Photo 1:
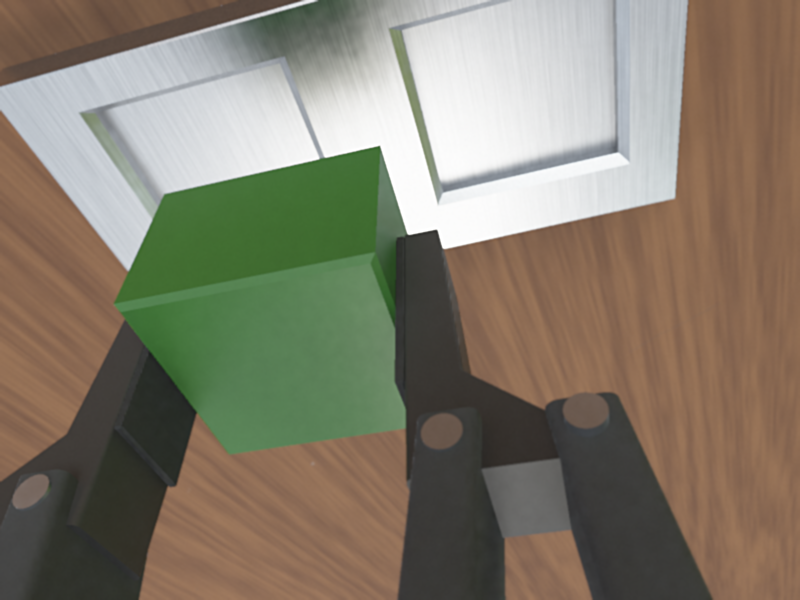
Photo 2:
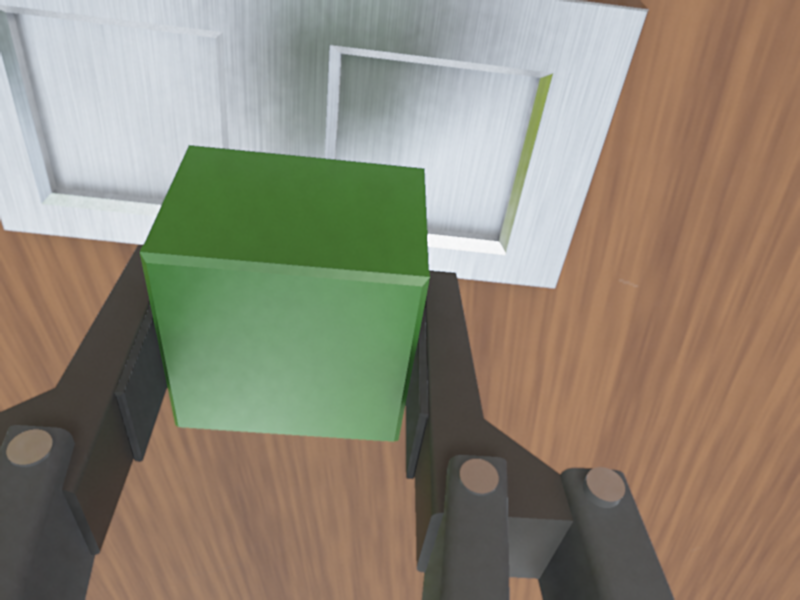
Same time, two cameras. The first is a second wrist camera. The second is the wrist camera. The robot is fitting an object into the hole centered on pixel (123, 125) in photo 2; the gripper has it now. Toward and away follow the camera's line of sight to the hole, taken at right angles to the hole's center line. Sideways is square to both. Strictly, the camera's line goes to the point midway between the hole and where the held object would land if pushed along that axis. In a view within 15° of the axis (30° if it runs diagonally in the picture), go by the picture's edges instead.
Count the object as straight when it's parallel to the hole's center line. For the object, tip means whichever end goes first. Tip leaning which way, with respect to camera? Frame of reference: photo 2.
Toward the camera.
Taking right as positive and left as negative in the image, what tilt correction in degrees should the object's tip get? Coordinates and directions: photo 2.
3°
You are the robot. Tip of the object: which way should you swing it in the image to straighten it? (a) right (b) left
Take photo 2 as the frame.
a
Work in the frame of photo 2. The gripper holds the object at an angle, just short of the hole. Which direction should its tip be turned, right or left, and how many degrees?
Right, 3 degrees
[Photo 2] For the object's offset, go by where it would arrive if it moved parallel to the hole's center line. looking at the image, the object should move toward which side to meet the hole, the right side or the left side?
the left side
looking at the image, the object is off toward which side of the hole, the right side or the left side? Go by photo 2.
the right side
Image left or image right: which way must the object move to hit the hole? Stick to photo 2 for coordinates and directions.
Image left
